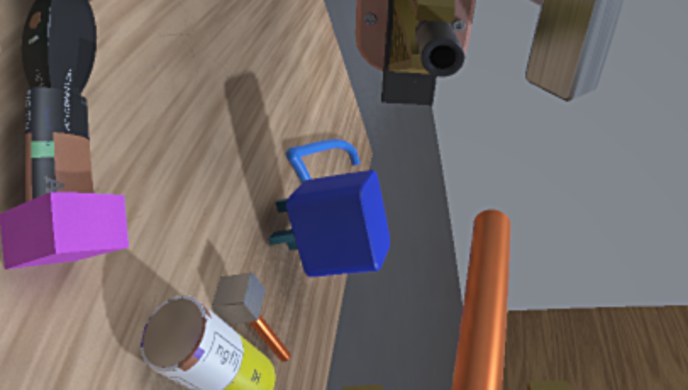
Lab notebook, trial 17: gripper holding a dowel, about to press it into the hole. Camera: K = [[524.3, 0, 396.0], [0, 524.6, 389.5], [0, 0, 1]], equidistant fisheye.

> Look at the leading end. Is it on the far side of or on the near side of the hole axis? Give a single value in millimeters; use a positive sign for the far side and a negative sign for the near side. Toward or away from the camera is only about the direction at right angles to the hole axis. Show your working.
Leading end at [492, 224], hole at [443, 58]
Gap along the axis ≈ 54.9 mm
Pushed straight in, it lands at [454, 98]
Its miss has a component of 42.2 px to the far side
Scale that way ≈ 3.69 px/mm
Offset = 42.2 / 3.69 = 11.4 mm
Final answer: 11.4
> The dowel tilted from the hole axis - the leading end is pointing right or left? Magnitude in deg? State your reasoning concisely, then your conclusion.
Leading end at [492, 224]
30 mm back along its center line: [479, 364]
If it were straight, that would be at [527, 365]
The difference has a component of 46.2 px left
At about 7.77 px/mm, that's 46.2 / 7.77 = 5.9 mm
Its back end leans asin(5.9 / 30) = 11° that way, so its leading end points right
Final answer: right, 11 degrees
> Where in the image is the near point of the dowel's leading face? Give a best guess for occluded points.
[488, 209]
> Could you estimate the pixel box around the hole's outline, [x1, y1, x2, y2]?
[429, 45, 456, 70]
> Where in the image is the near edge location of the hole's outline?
[438, 46]
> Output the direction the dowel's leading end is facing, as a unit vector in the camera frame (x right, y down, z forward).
[0.18, -0.81, 0.56]
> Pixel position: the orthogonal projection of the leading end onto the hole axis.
[478, 167]
